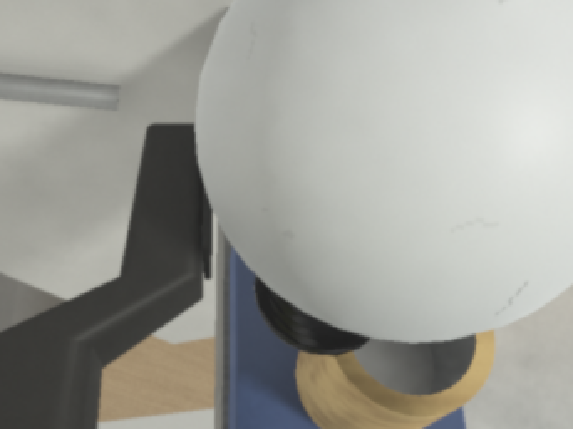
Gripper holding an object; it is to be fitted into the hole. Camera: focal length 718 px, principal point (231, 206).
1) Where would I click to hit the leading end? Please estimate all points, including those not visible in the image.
(319, 291)
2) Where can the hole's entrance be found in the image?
(411, 329)
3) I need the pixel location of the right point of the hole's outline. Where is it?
(475, 330)
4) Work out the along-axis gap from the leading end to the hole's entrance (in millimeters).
11.5
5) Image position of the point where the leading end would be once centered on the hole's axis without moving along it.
(429, 310)
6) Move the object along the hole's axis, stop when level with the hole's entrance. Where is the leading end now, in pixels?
(308, 310)
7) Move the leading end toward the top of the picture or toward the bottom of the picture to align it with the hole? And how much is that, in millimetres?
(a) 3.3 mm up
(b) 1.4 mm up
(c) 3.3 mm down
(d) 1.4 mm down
c
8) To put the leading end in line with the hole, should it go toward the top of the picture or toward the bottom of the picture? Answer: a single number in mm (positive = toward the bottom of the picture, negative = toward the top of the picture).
3.3
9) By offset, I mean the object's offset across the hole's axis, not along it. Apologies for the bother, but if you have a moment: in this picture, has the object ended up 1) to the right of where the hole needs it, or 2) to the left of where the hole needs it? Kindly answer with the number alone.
2
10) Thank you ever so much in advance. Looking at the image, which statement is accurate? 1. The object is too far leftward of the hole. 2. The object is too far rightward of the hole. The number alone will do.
1
